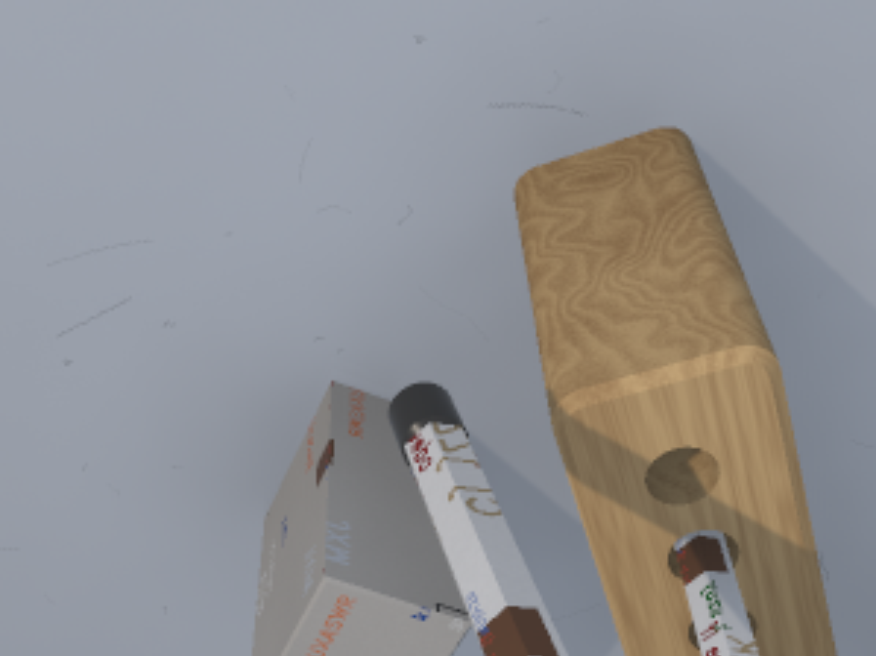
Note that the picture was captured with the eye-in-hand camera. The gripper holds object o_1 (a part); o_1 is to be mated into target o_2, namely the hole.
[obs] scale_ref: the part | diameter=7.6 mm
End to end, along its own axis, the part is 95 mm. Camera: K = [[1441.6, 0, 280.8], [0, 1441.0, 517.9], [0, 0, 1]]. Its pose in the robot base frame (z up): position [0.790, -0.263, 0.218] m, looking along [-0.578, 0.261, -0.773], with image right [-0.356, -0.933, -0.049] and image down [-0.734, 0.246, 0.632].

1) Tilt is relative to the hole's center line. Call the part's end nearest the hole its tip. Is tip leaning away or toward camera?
away
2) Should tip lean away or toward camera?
toward
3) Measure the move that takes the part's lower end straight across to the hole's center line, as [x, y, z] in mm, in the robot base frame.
[-31.4, -26.6, 0.0]
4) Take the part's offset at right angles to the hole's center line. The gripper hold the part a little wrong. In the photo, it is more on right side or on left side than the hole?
Left side
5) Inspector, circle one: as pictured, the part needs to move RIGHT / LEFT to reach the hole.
Right
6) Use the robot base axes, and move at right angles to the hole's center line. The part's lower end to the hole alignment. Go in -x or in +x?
-x
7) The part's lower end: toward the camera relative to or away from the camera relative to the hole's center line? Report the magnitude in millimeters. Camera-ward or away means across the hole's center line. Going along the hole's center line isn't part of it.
Toward, 28.2 mm
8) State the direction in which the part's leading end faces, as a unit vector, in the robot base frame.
[-0.01, 0.20, -0.98]
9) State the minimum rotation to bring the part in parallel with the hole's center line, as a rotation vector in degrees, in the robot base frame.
[-12, -1, 0]
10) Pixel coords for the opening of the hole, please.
(682, 476)
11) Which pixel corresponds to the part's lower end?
(418, 406)
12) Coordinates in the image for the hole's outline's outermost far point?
(685, 504)
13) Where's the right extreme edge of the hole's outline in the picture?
(719, 470)
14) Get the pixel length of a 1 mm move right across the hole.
7.9
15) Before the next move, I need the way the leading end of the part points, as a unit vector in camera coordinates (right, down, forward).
[-0.13, -0.56, 0.82]
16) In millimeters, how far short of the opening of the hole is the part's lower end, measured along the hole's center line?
14.4 mm
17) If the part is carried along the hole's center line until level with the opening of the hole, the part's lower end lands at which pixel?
(416, 340)
